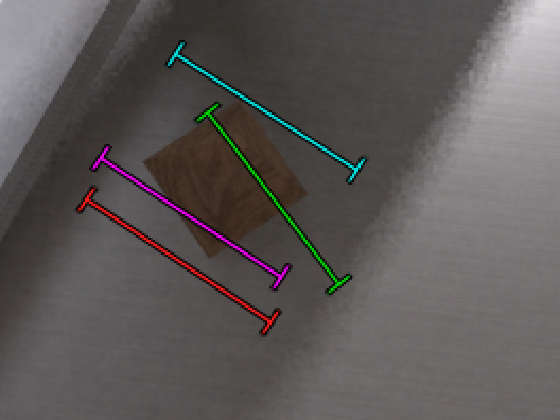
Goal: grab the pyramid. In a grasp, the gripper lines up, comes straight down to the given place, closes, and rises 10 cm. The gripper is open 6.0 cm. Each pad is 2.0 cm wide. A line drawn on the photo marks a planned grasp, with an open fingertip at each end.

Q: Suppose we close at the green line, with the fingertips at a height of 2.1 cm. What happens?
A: It's held firmly, and lifts cleanly.
